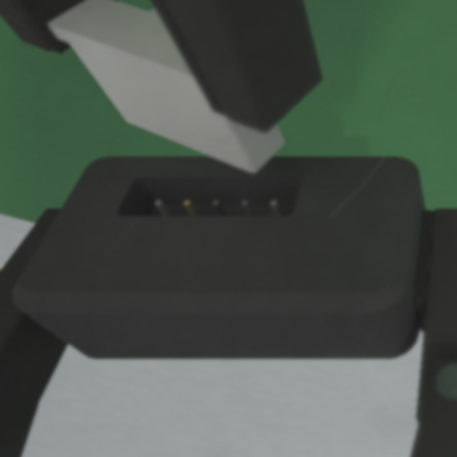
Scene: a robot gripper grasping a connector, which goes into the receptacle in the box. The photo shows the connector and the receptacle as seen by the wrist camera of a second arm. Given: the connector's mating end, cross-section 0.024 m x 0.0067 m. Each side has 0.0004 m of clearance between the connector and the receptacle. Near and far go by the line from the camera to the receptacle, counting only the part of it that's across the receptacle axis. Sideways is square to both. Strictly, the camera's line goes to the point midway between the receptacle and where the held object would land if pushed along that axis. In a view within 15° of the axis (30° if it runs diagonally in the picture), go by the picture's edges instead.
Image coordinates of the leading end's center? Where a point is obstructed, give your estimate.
x=204, y=132
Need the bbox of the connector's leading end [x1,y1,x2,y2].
[125, 94, 287, 175]
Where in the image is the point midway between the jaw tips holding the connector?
x=166, y=58
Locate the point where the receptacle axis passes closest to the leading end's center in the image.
x=191, y=164
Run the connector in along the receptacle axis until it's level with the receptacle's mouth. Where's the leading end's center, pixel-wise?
x=223, y=165
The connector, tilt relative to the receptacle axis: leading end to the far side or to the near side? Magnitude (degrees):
1° to the near side
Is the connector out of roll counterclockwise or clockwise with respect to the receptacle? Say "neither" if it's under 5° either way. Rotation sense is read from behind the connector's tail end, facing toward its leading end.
clockwise
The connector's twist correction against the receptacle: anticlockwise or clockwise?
The twist correction is anticlockwise.
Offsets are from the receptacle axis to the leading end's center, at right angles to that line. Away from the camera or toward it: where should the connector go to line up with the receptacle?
Toward it
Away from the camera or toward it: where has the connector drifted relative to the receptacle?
Away from it
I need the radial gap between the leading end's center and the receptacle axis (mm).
6.1
